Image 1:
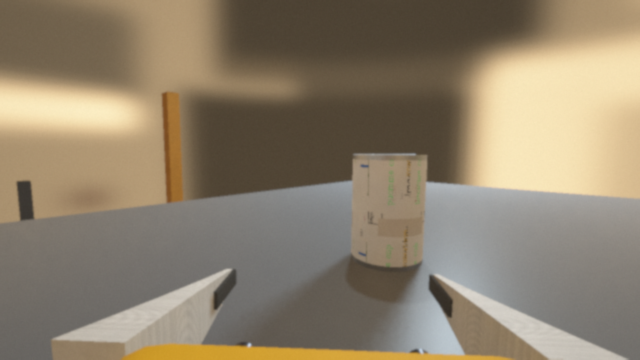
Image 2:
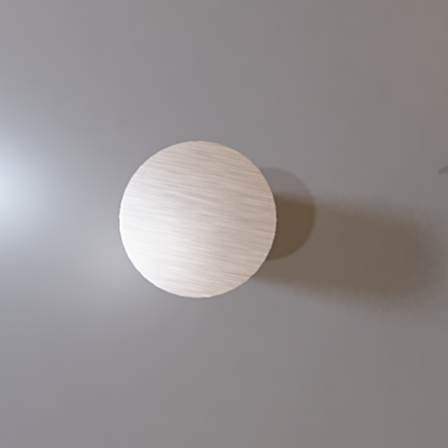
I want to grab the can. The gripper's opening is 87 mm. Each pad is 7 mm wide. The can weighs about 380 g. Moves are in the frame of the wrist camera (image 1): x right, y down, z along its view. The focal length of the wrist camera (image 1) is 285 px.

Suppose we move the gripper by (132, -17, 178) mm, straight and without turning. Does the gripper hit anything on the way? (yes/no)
yes
